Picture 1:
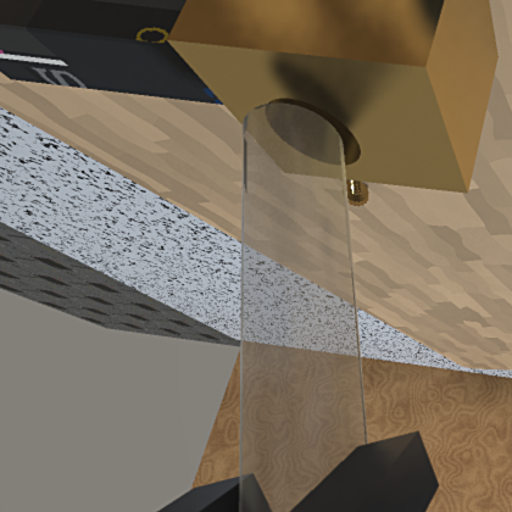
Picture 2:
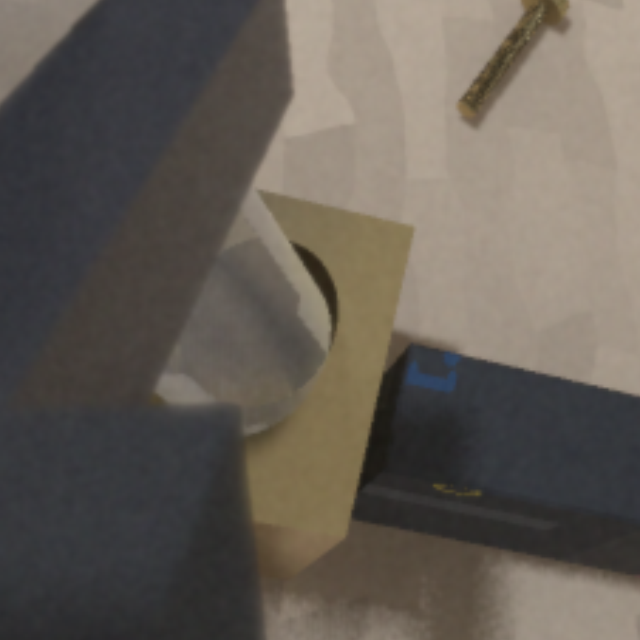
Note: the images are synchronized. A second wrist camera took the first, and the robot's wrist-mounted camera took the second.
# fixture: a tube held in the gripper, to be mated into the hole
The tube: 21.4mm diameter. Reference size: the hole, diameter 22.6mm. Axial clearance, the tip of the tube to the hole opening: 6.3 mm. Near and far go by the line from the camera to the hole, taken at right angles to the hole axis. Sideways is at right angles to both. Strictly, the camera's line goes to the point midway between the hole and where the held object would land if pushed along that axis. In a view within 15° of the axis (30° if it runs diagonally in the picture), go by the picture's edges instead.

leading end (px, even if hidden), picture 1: (295, 138)
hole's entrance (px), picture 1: (314, 134)
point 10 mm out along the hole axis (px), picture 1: (303, 165)
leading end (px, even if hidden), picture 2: (254, 347)
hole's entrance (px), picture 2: (260, 318)
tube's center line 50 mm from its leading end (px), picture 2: (140, 221)
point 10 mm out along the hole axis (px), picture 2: (269, 298)
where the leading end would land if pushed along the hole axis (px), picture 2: (249, 359)
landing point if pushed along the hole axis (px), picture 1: (302, 118)

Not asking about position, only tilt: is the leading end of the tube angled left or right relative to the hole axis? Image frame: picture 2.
right

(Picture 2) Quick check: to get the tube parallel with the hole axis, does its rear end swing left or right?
right

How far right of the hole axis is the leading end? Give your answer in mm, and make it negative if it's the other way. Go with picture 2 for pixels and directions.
-0.4

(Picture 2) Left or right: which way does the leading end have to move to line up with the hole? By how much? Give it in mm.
right, 0.4 mm

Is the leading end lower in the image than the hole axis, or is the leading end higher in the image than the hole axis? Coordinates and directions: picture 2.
lower
